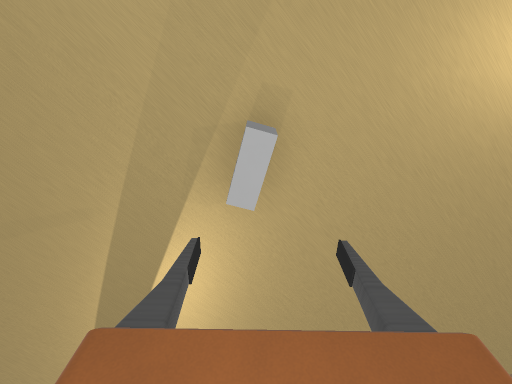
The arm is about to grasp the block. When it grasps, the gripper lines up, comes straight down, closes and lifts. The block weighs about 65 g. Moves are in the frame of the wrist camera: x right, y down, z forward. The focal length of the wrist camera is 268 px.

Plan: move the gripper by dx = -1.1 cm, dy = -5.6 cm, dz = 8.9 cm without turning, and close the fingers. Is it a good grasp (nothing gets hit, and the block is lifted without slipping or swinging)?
Yes

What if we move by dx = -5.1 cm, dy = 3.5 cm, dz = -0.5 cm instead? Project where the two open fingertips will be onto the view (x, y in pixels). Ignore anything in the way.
(113, 304) and (254, 306)

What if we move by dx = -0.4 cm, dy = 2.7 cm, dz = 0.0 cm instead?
(193, 289) and (329, 291)

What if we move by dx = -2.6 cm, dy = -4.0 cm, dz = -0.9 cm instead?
(152, 178) and (297, 181)

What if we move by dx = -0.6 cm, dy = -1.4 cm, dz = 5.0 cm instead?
(206, 215) and (311, 216)

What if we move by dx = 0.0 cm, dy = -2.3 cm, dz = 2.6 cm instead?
(208, 205) and (326, 207)

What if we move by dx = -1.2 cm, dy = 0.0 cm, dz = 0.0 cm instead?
(181, 244) and (318, 247)

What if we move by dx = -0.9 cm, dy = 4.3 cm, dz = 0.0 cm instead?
(186, 315) and (322, 317)
